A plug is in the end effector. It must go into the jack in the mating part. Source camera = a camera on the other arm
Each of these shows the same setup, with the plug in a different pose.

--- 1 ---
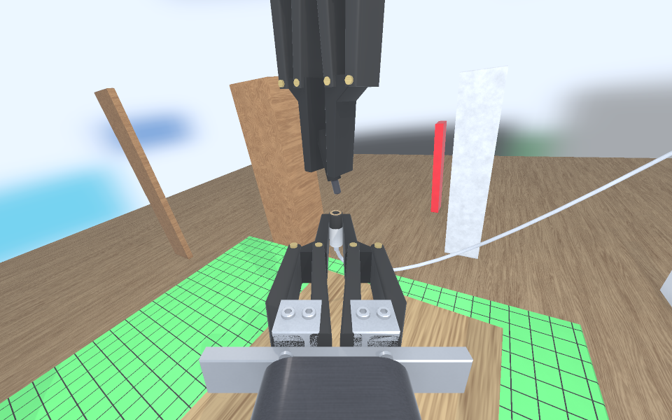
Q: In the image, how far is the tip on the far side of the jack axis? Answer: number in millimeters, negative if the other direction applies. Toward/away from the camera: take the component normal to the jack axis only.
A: -1.4

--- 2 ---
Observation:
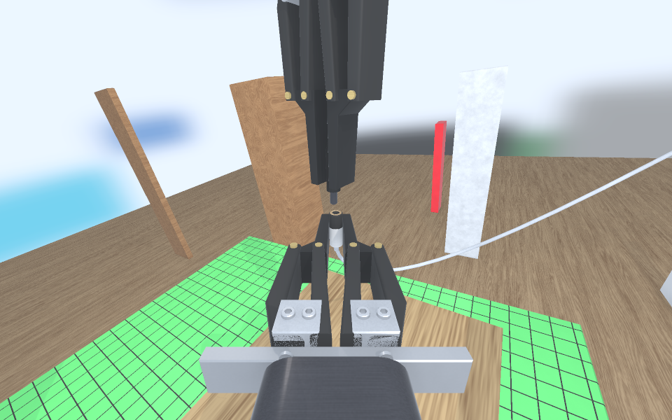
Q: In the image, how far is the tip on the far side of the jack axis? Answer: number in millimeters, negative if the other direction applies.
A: -1.8

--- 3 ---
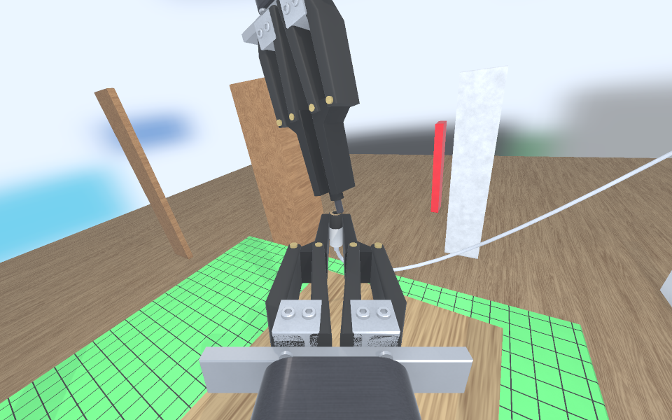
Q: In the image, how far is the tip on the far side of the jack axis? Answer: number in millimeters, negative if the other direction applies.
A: -3.2

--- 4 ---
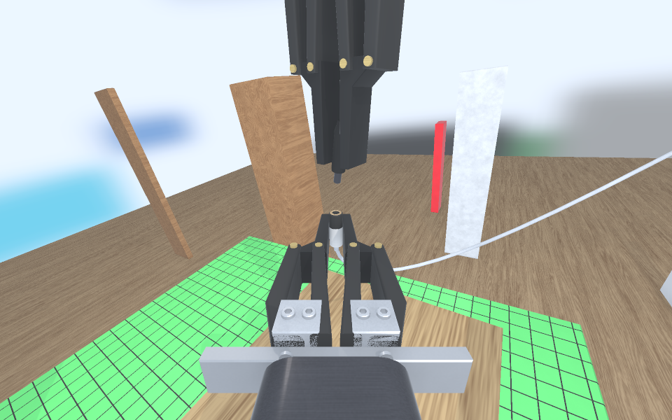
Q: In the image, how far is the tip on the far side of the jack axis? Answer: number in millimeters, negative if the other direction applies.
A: 1.6

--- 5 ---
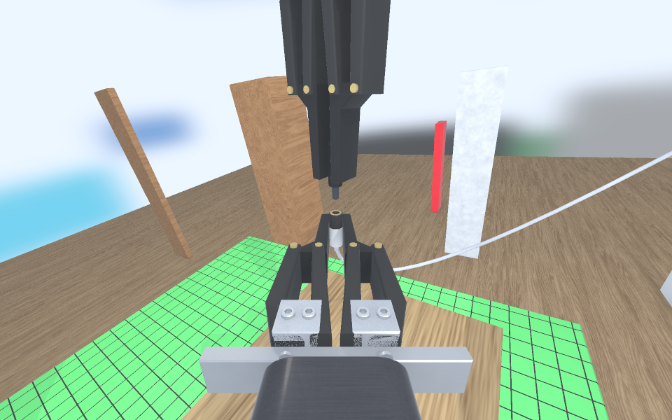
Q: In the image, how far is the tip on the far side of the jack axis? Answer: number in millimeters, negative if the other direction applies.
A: 0.0
